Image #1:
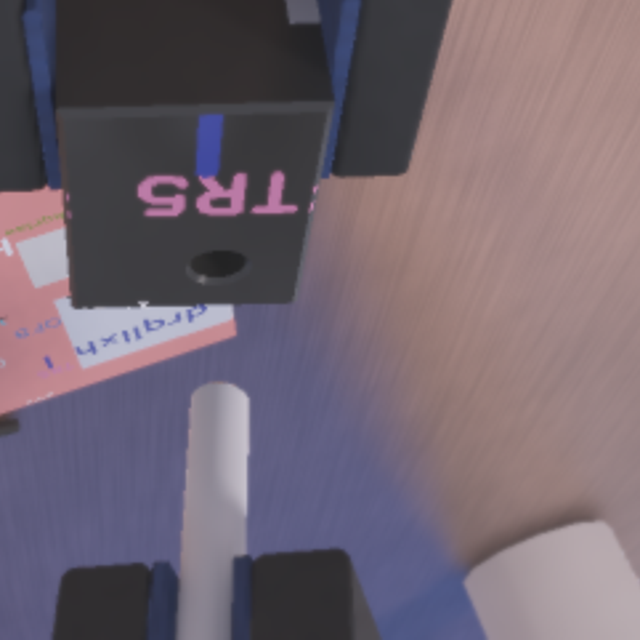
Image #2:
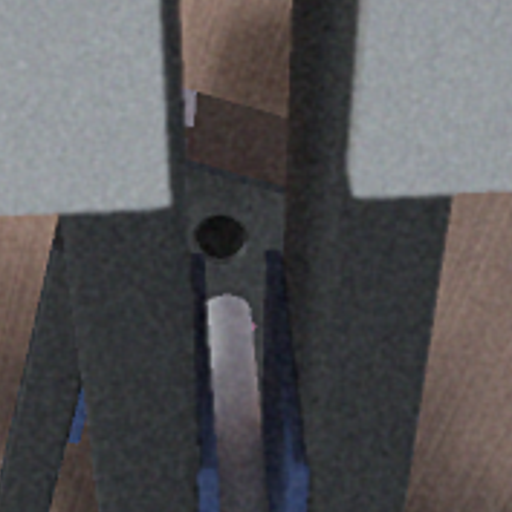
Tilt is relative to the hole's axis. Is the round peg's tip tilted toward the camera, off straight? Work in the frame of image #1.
No.
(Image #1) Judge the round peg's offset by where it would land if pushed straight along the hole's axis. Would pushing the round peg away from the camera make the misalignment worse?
No
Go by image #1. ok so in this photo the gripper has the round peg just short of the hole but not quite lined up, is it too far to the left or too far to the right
too far to the left
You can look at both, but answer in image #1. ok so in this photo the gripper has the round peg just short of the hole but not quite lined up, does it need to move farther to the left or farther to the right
farther to the right
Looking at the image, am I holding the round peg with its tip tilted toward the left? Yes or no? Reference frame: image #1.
No
